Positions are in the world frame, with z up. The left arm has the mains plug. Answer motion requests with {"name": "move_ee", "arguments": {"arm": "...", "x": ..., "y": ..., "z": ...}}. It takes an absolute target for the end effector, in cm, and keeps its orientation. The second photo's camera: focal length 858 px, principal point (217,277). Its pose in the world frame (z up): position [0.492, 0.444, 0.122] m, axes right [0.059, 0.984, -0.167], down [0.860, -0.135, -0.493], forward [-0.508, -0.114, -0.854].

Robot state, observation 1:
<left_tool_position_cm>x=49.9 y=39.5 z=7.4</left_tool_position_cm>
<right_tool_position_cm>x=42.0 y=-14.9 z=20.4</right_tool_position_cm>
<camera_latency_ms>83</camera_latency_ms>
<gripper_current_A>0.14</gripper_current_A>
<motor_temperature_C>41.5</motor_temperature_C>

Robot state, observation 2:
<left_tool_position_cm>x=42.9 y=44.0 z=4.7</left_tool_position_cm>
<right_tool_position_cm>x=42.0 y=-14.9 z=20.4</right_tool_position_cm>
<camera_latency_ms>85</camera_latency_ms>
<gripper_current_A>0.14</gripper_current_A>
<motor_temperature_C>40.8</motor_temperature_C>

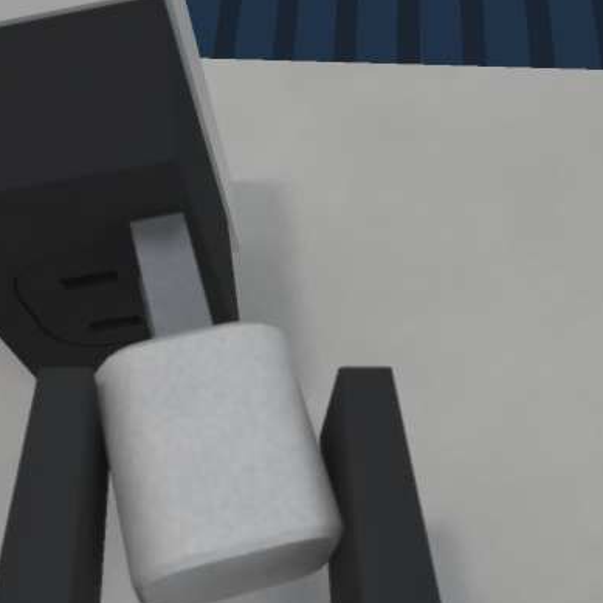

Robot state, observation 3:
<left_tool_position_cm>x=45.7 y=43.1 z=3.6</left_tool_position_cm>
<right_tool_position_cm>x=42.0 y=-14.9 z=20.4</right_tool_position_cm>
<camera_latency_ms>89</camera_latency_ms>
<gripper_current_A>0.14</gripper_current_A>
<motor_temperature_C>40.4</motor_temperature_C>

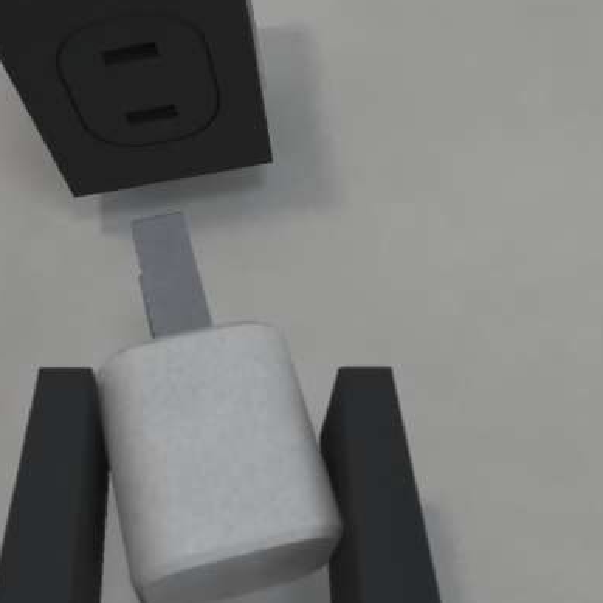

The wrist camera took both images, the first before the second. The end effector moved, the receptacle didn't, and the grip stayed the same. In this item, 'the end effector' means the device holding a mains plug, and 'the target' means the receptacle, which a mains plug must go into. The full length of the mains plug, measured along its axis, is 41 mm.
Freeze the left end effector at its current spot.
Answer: {"name": "move_ee", "arguments": {"arm": "left", "x": 45.7, "y": 43.1, "z": 3.6}}
